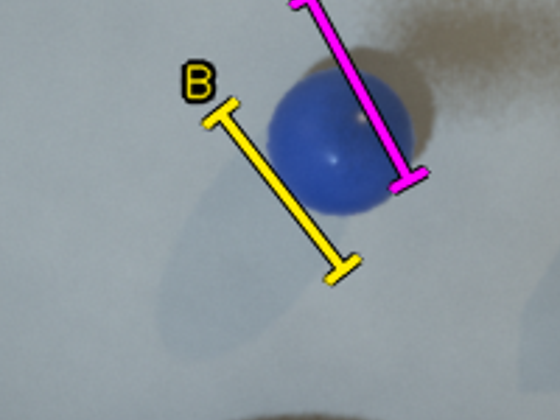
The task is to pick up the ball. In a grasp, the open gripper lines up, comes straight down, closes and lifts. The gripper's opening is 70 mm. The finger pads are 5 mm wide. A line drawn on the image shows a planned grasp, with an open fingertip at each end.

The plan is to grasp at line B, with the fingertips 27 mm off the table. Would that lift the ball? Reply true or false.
false
